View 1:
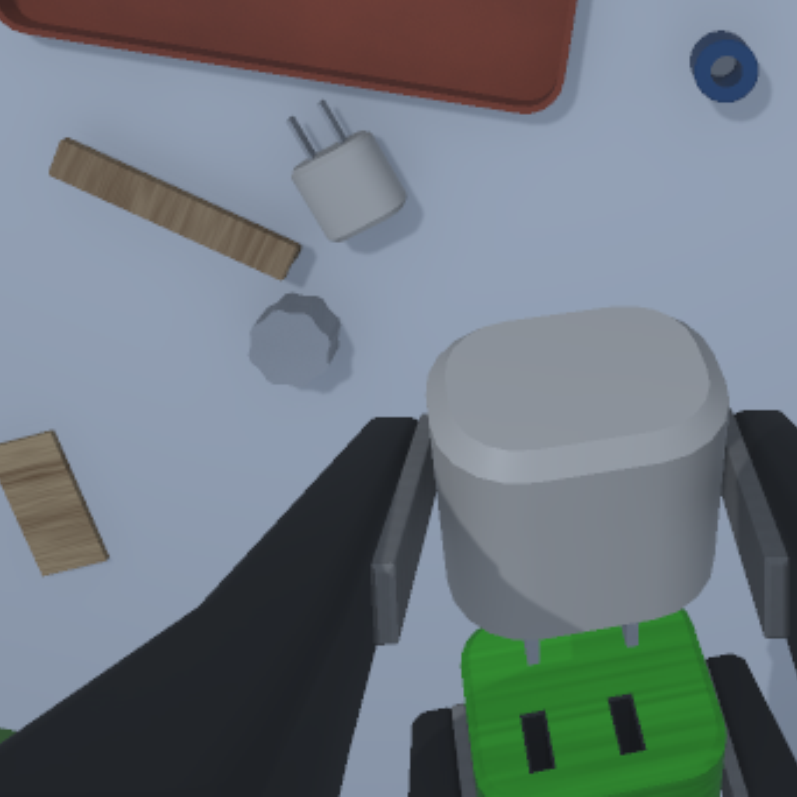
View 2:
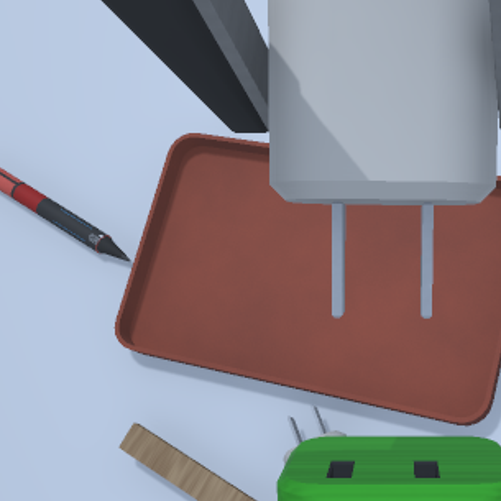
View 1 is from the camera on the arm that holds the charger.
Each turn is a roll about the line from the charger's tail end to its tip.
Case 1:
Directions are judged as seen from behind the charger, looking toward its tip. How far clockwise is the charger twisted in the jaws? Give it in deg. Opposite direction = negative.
-10
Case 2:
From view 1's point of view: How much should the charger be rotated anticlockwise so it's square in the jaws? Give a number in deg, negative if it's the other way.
-10
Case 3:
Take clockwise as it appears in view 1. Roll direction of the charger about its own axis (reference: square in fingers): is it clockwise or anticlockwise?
Anticlockwise
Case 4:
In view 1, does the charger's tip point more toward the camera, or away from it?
Away
